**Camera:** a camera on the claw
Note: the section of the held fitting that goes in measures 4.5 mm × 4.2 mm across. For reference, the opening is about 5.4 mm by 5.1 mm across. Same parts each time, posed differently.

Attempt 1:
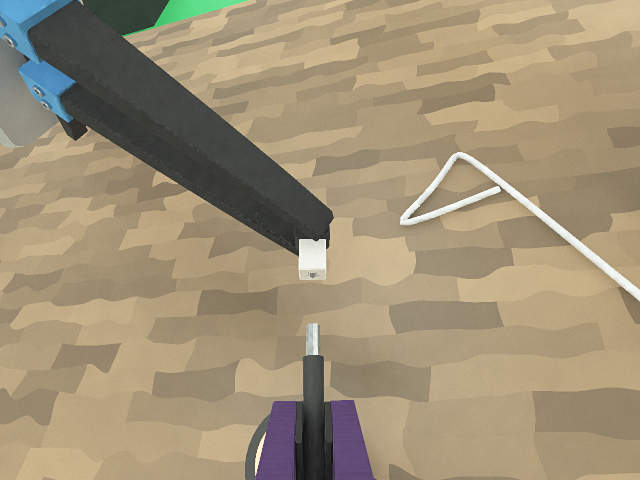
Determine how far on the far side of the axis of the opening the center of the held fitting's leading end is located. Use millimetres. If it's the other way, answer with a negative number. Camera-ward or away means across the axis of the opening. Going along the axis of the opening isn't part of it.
0.0
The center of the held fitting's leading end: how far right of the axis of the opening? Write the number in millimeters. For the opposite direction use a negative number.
0.0
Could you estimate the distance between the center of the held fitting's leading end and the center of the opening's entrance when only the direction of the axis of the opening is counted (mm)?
17.3

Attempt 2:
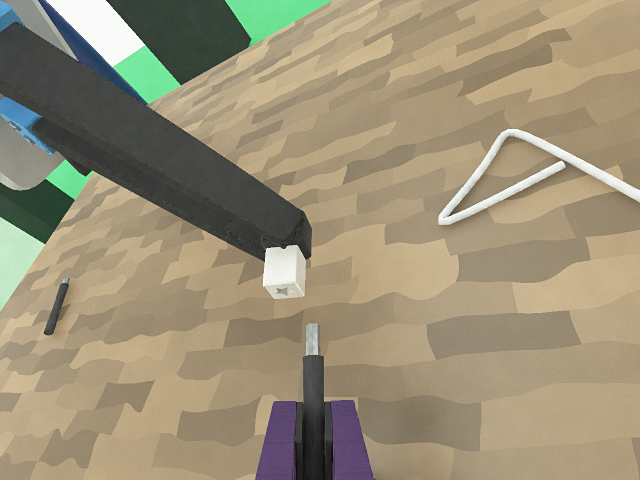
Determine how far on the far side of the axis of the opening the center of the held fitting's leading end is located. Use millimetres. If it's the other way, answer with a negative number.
23.9
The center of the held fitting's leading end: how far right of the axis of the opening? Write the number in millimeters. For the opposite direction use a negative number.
8.9
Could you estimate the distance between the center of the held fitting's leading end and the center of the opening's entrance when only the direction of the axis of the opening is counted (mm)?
0.3

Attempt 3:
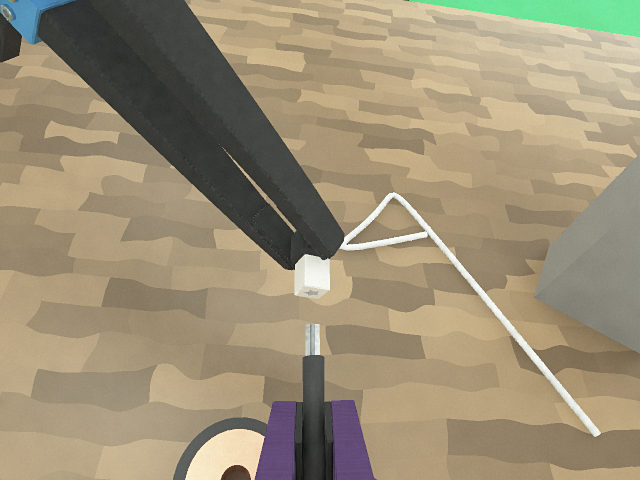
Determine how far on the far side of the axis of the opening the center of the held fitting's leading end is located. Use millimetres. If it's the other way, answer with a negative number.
0.1
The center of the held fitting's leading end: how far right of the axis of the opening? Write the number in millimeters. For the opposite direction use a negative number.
0.2
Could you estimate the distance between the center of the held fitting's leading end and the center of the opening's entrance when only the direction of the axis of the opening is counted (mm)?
10.8

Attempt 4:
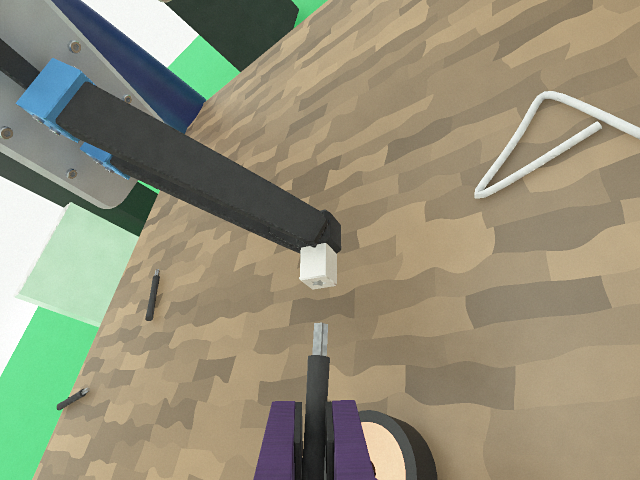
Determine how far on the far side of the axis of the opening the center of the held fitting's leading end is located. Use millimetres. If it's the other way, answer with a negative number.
4.8
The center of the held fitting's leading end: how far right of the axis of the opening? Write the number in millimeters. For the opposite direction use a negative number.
0.8
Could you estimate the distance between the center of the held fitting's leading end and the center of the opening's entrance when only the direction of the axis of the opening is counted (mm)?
11.9

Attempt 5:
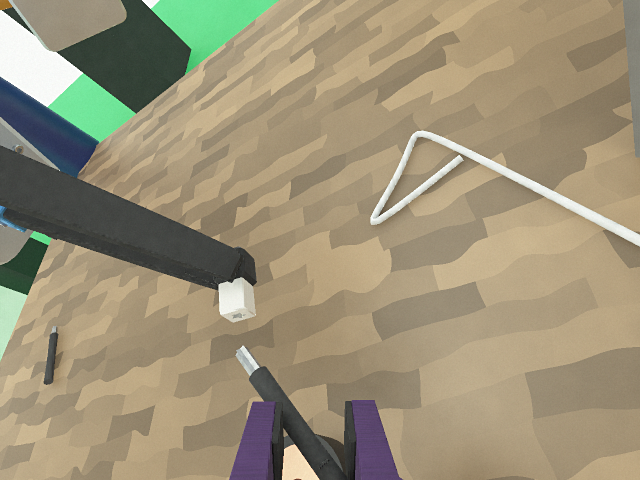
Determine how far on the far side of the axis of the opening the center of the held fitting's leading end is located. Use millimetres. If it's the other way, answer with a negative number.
-1.1
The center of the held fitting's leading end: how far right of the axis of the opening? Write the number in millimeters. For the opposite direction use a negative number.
-0.1
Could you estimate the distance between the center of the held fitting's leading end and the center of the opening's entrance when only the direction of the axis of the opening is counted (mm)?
12.3

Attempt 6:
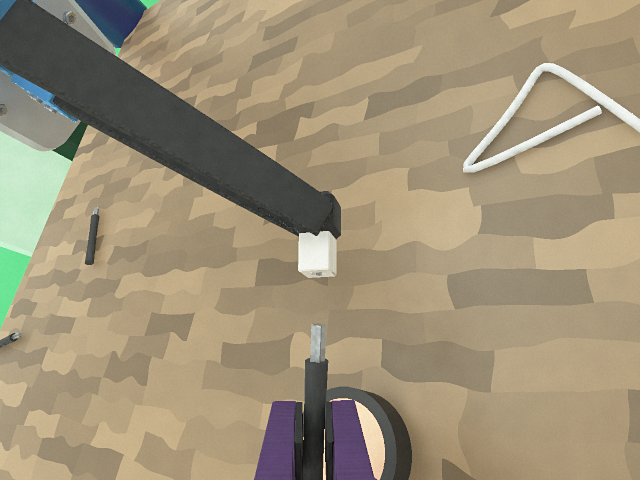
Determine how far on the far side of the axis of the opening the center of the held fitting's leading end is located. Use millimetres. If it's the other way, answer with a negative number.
2.0
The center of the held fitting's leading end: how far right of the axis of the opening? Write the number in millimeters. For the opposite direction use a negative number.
0.2
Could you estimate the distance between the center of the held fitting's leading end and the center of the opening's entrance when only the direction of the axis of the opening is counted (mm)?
14.3

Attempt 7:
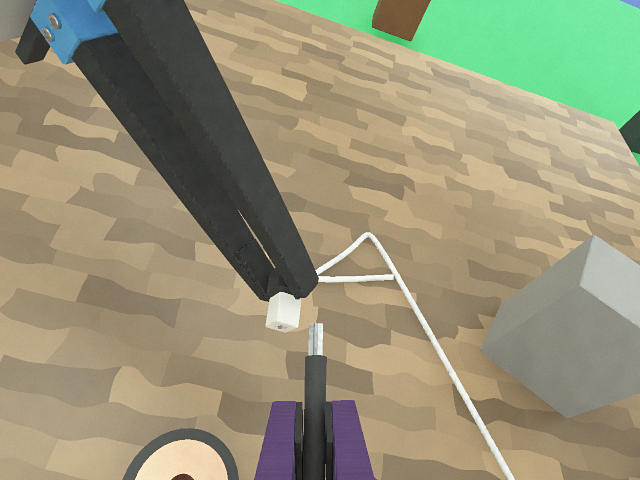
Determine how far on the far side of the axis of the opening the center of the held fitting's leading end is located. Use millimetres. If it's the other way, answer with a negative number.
-21.1
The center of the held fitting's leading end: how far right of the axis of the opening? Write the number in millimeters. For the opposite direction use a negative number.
11.7
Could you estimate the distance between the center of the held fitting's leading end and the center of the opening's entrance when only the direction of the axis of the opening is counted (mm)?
4.6

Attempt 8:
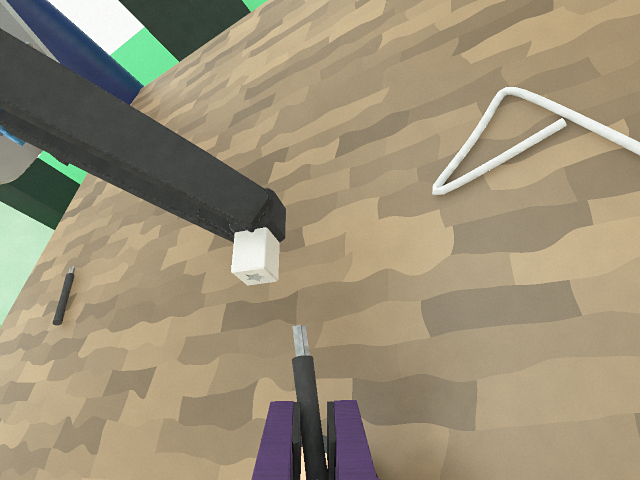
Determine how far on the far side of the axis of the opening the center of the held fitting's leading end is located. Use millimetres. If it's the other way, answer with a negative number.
31.6
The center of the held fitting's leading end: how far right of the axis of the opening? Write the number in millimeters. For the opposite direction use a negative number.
12.7
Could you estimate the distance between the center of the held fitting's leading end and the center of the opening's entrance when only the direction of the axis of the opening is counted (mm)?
3.2
